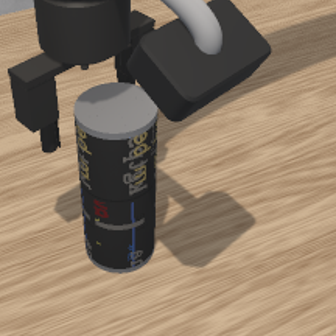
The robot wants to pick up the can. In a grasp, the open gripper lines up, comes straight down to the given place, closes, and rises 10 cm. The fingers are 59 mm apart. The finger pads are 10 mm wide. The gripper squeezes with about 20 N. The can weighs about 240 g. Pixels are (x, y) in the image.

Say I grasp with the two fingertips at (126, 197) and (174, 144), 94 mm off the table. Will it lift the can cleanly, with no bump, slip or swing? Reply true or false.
false
